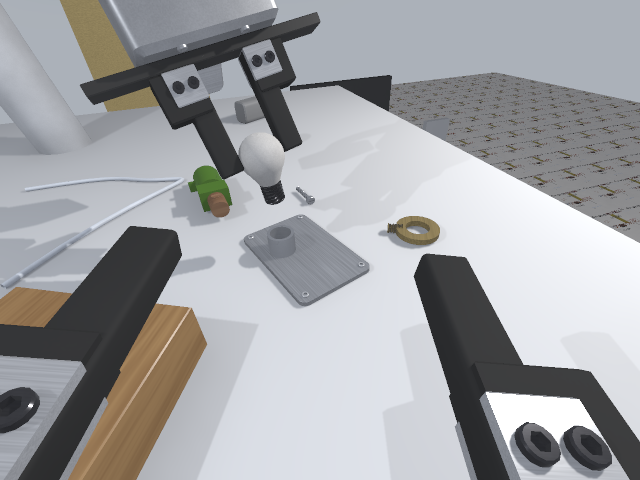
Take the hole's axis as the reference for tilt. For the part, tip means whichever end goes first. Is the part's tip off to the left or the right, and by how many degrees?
The right, 8°
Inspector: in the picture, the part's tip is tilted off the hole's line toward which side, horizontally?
Right
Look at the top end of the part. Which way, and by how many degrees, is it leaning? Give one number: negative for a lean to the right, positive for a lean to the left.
+8°
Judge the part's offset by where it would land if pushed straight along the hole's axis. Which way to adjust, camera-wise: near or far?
Near.
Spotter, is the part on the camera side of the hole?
No
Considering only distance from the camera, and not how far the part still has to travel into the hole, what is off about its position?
It is too far from the camera
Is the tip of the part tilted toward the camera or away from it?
away
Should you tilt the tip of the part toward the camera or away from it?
toward
